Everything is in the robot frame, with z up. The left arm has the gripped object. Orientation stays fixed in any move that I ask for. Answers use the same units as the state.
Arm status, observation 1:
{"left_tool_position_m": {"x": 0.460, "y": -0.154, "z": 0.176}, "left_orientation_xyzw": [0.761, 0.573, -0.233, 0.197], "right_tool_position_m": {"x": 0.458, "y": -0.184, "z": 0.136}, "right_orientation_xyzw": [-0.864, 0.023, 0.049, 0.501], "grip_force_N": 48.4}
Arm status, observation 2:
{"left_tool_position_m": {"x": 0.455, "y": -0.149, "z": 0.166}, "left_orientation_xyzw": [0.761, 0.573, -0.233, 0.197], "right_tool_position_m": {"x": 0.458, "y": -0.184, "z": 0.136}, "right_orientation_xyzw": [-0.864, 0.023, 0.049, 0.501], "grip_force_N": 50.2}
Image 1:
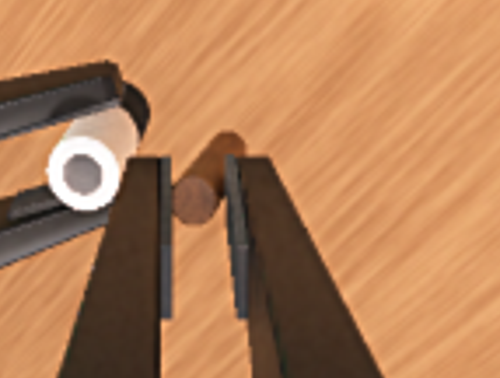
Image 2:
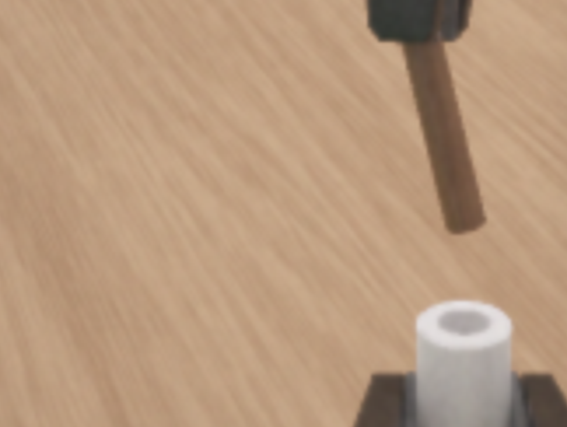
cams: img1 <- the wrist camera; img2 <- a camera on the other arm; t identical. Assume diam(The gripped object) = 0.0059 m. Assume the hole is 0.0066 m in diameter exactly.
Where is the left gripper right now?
{"x": 0.455, "y": -0.149, "z": 0.166}

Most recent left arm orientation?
[0.761, 0.573, -0.233, 0.197]
